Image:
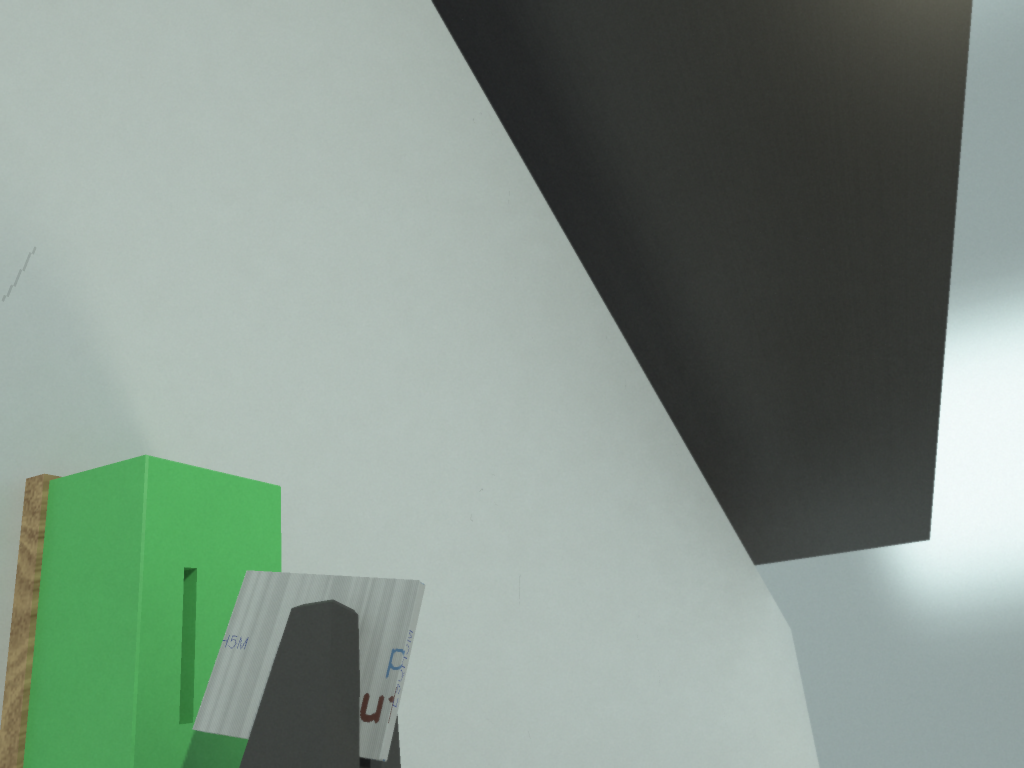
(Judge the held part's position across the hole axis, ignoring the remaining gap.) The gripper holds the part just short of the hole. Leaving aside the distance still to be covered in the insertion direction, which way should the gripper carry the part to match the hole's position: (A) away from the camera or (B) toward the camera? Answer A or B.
A
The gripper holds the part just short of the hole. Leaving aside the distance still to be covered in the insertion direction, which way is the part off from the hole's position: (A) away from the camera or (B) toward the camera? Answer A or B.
B
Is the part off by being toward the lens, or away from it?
Toward the lens, 4 mm.
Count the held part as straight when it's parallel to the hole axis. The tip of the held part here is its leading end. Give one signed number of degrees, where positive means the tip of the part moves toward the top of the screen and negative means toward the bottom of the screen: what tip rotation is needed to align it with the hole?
-11
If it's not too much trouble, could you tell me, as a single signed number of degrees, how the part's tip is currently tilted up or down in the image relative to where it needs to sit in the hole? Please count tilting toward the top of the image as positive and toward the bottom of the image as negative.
+11°
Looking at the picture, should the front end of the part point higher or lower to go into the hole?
lower
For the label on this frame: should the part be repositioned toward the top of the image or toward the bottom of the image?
Top
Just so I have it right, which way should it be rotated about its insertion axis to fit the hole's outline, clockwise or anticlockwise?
Anticlockwise
